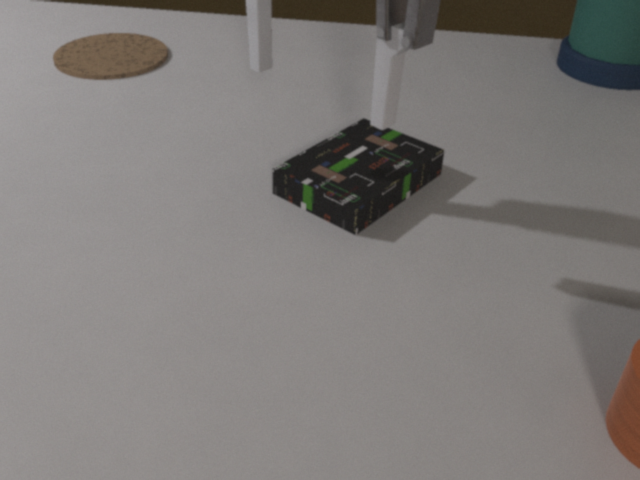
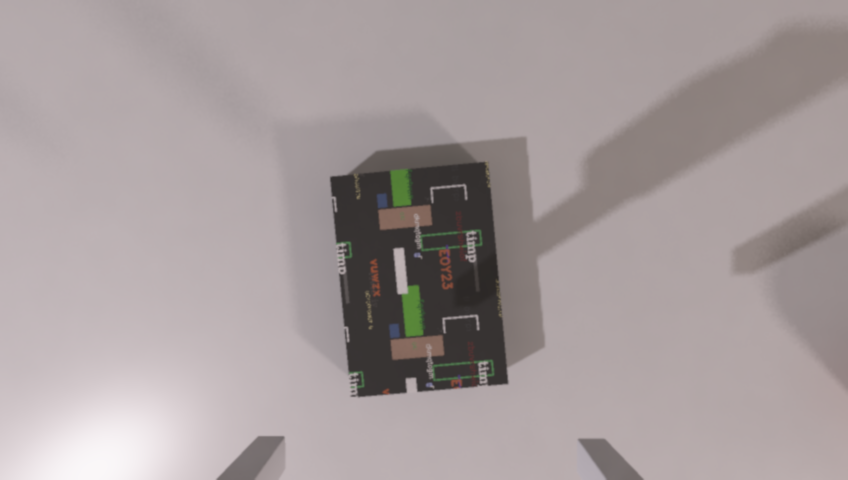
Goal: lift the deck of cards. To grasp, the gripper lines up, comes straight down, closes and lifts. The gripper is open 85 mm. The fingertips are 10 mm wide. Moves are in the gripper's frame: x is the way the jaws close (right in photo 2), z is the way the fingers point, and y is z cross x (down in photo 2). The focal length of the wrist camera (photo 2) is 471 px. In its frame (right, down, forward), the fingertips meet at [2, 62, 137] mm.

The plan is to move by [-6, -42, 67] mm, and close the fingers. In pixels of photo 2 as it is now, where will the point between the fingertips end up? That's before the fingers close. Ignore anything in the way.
[416, 285]

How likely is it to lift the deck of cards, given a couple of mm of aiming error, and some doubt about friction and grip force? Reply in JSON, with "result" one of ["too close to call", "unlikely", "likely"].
{"result": "likely"}

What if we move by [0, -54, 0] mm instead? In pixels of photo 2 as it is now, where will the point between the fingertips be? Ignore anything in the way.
[430, 269]

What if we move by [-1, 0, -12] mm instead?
[428, 475]

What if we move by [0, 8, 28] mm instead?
[430, 438]

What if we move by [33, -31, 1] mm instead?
[542, 349]

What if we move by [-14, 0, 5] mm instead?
[385, 446]

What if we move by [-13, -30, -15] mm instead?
[379, 367]
